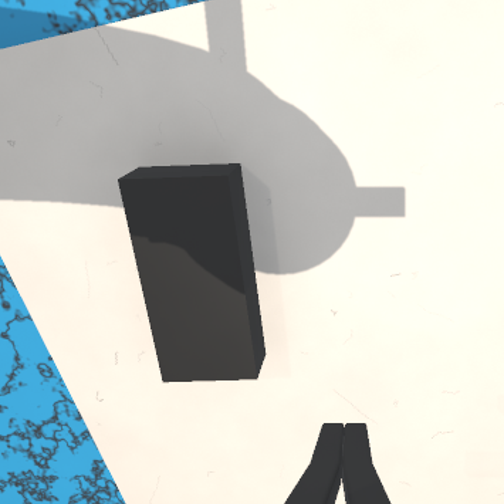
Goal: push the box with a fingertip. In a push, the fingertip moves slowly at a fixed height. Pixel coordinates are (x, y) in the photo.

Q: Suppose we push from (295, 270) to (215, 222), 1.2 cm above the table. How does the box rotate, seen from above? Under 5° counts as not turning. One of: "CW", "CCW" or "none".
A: CCW
